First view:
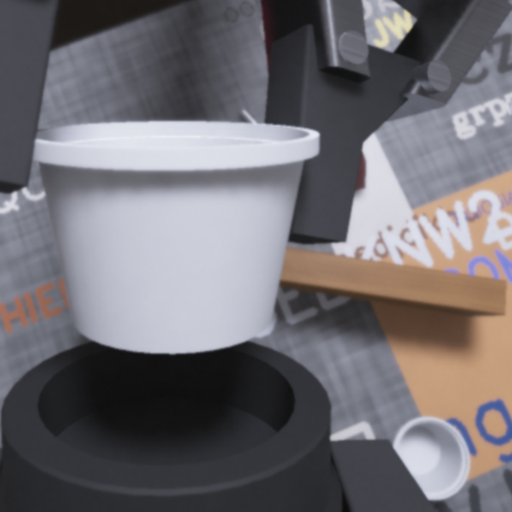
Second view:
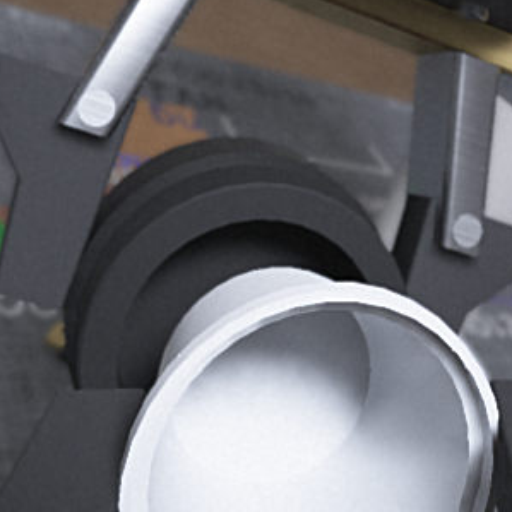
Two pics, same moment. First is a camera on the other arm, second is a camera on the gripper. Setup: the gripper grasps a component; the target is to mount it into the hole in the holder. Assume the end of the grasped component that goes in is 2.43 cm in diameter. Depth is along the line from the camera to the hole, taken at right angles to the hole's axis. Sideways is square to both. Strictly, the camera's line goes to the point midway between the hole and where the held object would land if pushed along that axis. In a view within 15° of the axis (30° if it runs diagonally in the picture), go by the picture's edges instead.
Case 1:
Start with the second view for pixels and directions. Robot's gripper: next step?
It's lined up and straight, so slide it straight in.
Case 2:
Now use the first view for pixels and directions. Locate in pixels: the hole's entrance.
(167, 391)
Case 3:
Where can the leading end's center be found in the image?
(172, 312)
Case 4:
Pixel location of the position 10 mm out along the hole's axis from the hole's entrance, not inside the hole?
(166, 315)
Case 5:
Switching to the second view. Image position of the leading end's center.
(270, 377)
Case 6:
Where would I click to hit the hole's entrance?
(253, 351)
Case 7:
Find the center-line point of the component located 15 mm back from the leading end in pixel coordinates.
(302, 445)
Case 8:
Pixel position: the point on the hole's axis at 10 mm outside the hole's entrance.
(270, 387)
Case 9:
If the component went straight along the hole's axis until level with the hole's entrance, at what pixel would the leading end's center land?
(251, 339)
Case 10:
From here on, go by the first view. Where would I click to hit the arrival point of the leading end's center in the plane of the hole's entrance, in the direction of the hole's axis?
(172, 396)
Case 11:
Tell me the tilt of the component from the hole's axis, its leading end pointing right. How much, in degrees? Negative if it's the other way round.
0.0
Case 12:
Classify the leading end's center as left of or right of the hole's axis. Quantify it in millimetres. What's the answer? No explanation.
1 mm right
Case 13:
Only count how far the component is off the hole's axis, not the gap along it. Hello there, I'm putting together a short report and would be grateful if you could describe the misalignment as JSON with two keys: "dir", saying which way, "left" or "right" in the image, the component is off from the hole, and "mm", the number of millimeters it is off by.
{"dir": "right", "mm": 1}
